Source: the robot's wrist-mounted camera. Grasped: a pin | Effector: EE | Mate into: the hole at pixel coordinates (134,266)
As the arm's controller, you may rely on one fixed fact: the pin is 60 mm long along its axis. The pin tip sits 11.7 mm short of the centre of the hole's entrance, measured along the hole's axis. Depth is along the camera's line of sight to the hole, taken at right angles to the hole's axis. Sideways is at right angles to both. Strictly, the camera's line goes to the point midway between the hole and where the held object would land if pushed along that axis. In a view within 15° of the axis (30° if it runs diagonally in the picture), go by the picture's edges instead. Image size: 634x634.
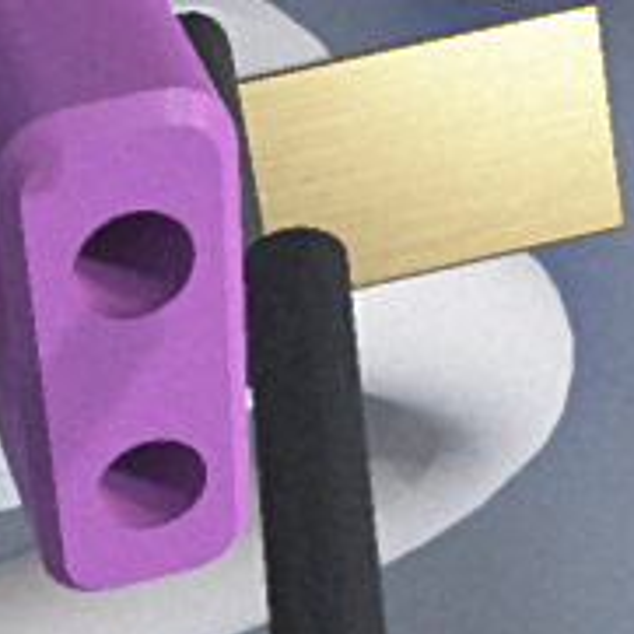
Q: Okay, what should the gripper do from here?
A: Tilt the pin's rear end 18 degrees right and 9 degrees toward the camera, pivoting on its leading end. Move the pin 8.9 mm left and 3.8 mm away from the camera. Then slide it straight in.
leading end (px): (294, 262)
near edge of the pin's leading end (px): (277, 230)
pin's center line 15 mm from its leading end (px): (313, 474)
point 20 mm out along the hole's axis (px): (223, 462)
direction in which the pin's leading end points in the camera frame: [-0.04, -0.91, 0.42]
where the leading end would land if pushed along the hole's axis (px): (236, 154)
